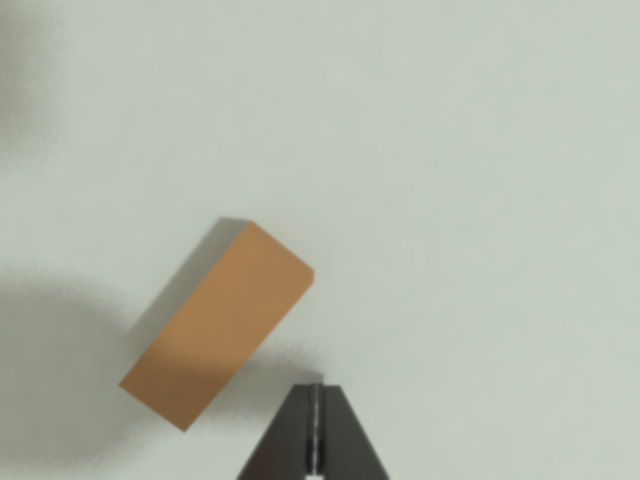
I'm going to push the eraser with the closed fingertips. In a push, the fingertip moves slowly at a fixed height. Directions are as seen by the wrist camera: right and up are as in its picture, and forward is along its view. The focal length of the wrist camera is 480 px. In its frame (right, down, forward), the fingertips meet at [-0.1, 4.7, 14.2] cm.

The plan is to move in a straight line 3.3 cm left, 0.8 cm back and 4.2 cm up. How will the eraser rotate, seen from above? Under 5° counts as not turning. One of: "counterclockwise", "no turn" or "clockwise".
counterclockwise

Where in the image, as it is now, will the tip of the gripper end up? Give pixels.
[198, 257]

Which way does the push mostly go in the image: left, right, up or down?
up

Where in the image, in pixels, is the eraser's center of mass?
[218, 326]

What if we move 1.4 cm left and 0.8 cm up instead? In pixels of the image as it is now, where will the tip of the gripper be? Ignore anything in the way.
[267, 371]

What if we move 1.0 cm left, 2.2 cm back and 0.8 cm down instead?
[275, 462]
